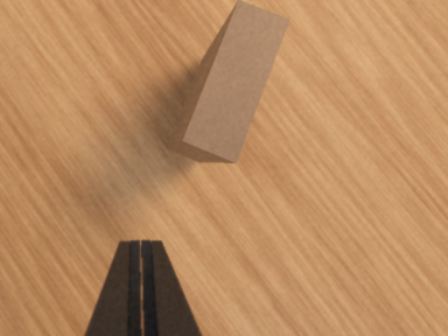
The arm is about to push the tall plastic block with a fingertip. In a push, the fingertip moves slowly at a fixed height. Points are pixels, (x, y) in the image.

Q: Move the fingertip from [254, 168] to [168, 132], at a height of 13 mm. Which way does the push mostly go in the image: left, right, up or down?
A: left

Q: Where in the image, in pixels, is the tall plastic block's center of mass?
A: [214, 97]

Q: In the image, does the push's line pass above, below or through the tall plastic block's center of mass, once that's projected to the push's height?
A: Below it

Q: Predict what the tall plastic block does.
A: It slides, and turns clockwise by about 45° (seen from above).
